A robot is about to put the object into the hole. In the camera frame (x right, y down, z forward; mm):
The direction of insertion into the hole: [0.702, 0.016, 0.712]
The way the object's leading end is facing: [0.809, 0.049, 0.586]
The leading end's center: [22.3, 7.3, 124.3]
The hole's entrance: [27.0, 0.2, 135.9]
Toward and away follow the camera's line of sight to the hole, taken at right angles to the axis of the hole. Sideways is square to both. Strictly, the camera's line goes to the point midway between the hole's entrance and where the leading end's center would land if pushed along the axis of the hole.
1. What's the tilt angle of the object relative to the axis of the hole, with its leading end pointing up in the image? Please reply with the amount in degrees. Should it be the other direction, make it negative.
-2.1

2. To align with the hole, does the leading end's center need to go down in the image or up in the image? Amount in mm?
Up, 7.4 mm

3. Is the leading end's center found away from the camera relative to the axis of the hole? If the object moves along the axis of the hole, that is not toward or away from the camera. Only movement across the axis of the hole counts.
No

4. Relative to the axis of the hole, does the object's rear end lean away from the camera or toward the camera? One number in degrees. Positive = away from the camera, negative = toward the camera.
9.5
